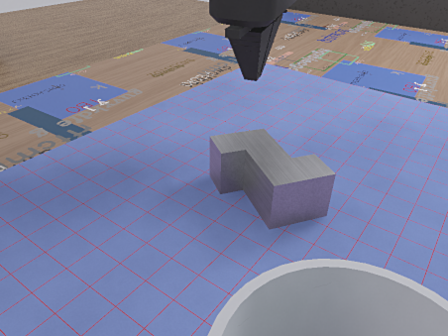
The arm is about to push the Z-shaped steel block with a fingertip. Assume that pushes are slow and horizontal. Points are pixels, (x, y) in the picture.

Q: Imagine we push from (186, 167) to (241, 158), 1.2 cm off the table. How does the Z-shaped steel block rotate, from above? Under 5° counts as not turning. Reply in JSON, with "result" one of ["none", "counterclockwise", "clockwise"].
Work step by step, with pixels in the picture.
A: In the picture, it goes mostly right.
The center of mass is at (266, 174). Projected to the push's height, it's at (265, 181).
The push's line passes above the center of mass.
Pushing right, above the center of mass, turns it clockwise.
Answer: {"result": "clockwise"}
